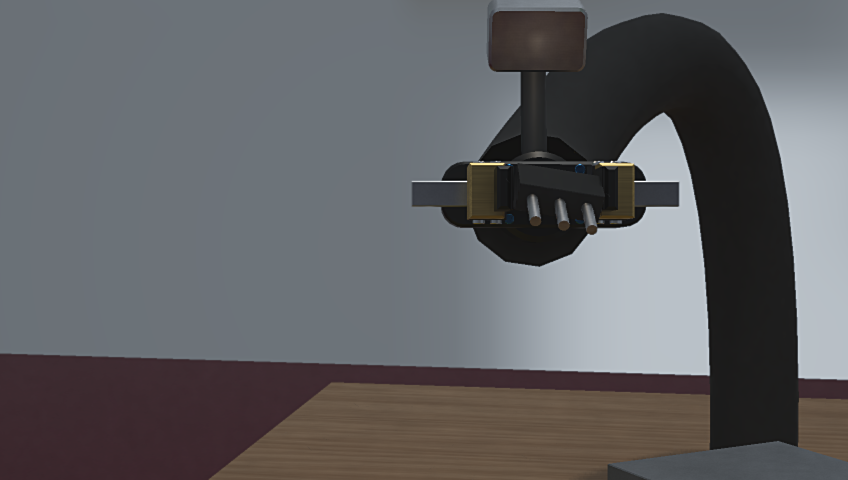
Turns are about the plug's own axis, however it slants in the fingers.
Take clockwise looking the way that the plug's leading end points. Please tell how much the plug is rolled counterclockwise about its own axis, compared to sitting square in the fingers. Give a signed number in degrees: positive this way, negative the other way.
+10
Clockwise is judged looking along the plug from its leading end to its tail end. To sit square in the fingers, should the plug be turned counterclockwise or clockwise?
counterclockwise
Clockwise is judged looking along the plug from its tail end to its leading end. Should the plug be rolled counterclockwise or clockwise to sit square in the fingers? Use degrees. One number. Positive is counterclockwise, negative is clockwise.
-10
